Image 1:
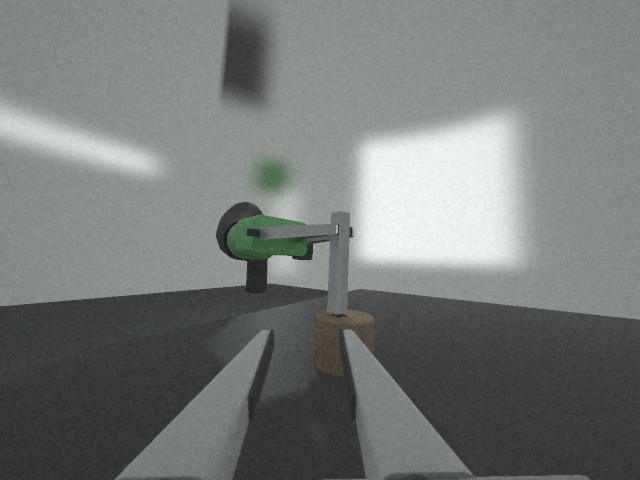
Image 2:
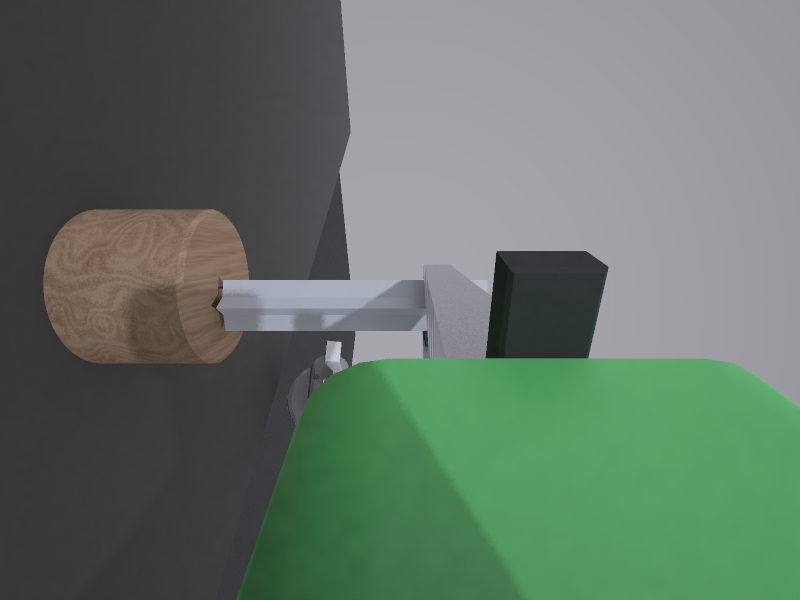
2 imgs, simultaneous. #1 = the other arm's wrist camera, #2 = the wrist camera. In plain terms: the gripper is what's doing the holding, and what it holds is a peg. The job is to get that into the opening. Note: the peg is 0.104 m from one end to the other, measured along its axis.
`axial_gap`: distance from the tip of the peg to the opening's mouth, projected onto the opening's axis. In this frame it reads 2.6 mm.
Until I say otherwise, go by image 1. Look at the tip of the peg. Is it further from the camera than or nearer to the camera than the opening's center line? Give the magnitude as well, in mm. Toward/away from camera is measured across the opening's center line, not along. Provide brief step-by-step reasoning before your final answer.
Image 1: leading end at [337, 312], opening at [339, 315]
Image 2: leading end at [228, 304], opening at [224, 301]
Let g be the gap along the axis, d the offset away from image 1's camera, and s the offset to the right in image 1
s ≈ -2.0 mm
In image 1 it looks 2.8 mm out along the axis: 0.97 g + 0.23 d = 2.8
In image 2 it looks 1.5 mm out along the axis: 0.92 g - 0.37 d + 0.16 s = 1.5
Solving: g = 2.5 mm, d = 1.4 mm
=> Further, 1.4 mm

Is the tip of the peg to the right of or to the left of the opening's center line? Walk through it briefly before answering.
Leading end at [337, 312], opening at [339, 315]
Gap along the axis ≈ 2.6 mm
Pushed straight in, it lands at [337, 314]
Its miss has a component of 2.0 px to the left
Scale that way ≈ 0.98 px/mm
Offset = 2.0 / 0.98 = 2.0 mm
=> Left

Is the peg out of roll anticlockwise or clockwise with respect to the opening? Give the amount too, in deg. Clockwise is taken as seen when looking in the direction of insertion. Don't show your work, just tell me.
Clockwise, 1 degree
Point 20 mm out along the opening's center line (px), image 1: [339, 295]
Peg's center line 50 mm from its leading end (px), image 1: [339, 263]
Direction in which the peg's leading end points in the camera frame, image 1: [-0.04, 0.99, -0.10]
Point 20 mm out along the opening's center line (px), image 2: [272, 301]
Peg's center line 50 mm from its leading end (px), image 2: [351, 304]
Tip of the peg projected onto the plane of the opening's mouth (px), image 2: [221, 304]
